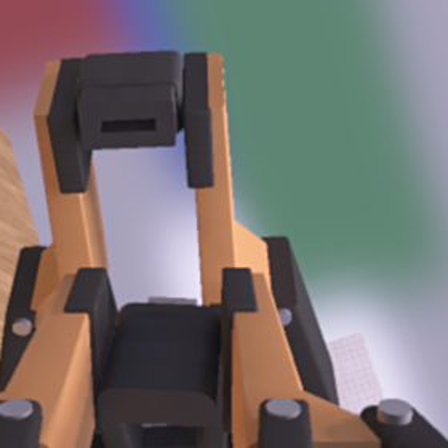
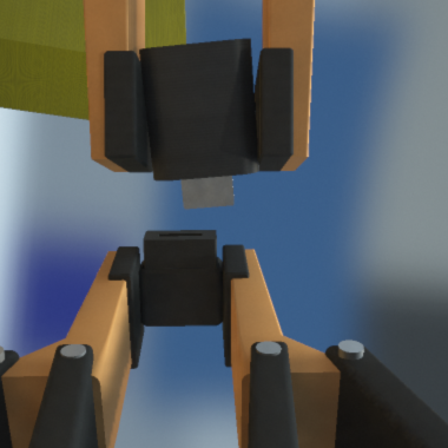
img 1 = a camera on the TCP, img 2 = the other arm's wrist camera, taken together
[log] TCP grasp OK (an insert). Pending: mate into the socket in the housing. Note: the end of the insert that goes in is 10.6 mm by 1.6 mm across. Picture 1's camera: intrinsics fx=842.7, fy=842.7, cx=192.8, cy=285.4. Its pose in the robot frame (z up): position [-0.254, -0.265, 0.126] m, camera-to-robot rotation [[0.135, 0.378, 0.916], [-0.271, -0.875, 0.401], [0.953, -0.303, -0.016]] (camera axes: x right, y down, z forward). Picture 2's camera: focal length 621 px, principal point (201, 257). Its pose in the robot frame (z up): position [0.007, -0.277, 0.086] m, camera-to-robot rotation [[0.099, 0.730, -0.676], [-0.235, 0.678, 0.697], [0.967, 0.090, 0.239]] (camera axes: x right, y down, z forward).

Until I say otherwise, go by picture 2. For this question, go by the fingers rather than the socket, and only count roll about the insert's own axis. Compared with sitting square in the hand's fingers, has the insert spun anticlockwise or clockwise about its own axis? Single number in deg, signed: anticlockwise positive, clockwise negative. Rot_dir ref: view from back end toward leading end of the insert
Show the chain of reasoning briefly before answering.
Across its leading end, its midline runs from (185, 208) to (233, 204)
Square in the fingers, that would run from (185, 208) to (233, 204)
So it's rolled about 0°
So: 0

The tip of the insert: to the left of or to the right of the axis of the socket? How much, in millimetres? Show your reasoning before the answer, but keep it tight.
Leading end at (209, 206), socket at (180, 234)
Gap along the axis ≈ 14.6 mm
Pushed straight in, it lands at (210, 273)
Its miss has a component of 28.4 px to the right
Scale that way ≈ 4.14 px/mm
Offset = 28.4 / 4.14 = 6.9 mm
So: 6.9 mm right

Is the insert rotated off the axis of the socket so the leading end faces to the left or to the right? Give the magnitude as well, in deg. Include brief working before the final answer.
Leading end at (209, 206)
30 mm back along its center line: (195, 56)
If it were straight, that would be at (207, 55)
The difference has a component of 11.5 px to the left
At about 5.13 px/mm, that's 11.5 / 5.13 = 2.2 mm
Its back end leans asin(2.2 / 30) = 4° that way, so its leading end points to the right
So: 4 degrees right

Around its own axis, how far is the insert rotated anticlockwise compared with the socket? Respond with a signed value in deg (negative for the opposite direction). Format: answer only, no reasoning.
-2

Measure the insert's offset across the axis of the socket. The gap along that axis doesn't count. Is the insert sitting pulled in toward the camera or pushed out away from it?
Pulled in toward the camera, 34.1 mm.

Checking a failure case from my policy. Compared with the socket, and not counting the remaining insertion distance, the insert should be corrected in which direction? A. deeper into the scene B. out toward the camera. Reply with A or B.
A

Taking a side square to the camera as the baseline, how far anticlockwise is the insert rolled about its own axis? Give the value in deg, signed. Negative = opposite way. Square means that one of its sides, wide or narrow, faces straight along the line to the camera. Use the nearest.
-3

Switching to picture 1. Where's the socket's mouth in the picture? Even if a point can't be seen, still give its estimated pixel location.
(127, 125)

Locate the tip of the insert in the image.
(173, 300)

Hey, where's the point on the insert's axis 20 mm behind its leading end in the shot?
(163, 363)

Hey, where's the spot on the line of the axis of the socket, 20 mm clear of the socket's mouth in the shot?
(120, 173)

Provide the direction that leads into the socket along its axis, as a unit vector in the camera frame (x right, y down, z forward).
[0.00, -0.60, 0.80]

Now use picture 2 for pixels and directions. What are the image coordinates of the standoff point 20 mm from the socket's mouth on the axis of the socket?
(178, 159)

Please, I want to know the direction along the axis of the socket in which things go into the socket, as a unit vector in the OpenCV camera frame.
[0.02, 0.96, 0.28]

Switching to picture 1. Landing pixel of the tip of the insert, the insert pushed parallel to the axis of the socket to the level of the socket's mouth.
(174, 261)
